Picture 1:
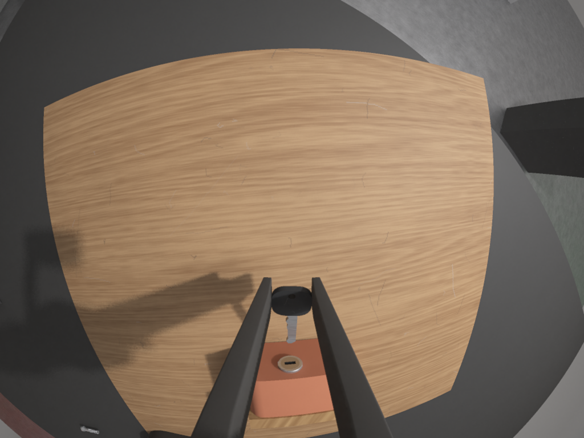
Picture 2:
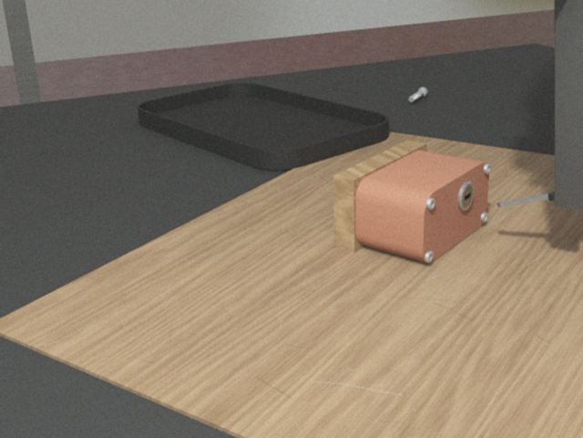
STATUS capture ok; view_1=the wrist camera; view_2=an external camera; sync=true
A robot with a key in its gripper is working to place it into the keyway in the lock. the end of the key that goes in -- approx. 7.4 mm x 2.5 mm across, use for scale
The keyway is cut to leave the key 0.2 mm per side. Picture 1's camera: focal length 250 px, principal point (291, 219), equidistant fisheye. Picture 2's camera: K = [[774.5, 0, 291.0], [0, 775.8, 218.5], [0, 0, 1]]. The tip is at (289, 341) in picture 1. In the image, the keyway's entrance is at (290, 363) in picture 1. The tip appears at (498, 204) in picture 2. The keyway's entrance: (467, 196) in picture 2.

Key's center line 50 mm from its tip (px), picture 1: (292, 294)
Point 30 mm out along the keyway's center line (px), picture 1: (289, 330)
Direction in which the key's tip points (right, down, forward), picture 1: [-0.03, 0.85, 0.53]
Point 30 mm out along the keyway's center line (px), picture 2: (515, 206)
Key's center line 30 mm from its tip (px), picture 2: (547, 196)
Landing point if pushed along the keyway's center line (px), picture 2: (467, 198)
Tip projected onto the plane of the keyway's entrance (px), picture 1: (290, 362)
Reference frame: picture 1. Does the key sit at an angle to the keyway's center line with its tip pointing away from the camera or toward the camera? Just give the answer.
Away
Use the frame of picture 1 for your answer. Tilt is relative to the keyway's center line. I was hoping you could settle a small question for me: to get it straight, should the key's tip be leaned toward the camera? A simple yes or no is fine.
Yes
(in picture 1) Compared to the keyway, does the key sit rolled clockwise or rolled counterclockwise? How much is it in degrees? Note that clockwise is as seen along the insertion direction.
Clockwise, 7.5°
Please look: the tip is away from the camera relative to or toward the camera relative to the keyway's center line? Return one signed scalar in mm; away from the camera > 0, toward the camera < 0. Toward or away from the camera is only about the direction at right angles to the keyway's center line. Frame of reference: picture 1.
1
